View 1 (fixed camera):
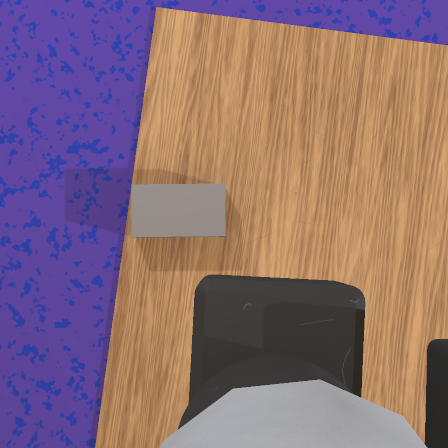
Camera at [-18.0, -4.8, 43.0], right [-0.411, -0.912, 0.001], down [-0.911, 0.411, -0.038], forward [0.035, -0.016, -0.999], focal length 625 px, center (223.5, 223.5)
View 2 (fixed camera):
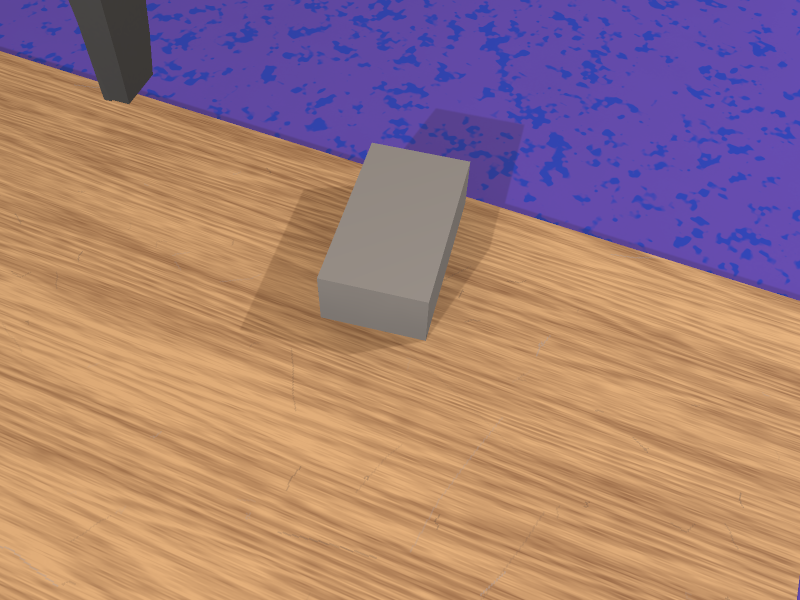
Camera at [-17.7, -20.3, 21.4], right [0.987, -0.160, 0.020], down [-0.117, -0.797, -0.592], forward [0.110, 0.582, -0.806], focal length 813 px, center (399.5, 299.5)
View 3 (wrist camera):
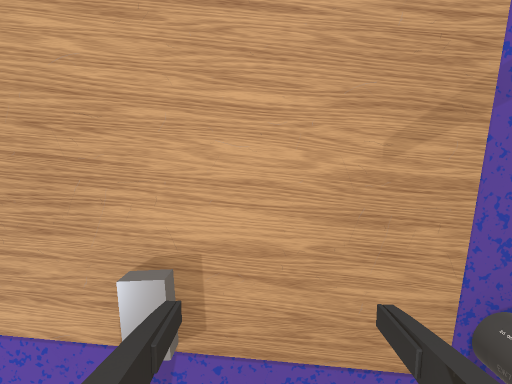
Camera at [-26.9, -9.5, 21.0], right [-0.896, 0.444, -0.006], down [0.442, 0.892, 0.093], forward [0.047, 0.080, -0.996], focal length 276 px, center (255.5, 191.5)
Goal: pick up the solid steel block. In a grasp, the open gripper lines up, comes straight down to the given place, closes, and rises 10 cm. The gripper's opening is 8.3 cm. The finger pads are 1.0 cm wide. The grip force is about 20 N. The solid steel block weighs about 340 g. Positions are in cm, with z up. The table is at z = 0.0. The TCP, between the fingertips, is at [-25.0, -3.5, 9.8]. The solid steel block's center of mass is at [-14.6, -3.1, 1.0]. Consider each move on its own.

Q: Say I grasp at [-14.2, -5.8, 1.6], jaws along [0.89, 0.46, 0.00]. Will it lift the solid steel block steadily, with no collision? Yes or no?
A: No

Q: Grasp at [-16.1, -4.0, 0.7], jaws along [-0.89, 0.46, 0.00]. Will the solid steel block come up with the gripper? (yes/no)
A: yes

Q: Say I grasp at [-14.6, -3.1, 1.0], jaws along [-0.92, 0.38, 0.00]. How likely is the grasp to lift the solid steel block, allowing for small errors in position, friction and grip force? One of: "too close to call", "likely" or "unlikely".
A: likely

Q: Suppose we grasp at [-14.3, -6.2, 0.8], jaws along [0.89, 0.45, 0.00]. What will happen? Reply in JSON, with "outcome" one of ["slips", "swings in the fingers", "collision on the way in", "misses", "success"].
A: {"outcome": "slips"}

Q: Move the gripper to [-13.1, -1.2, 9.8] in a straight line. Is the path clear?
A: Yes.

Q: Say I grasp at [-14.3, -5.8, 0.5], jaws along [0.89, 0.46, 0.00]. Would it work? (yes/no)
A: no
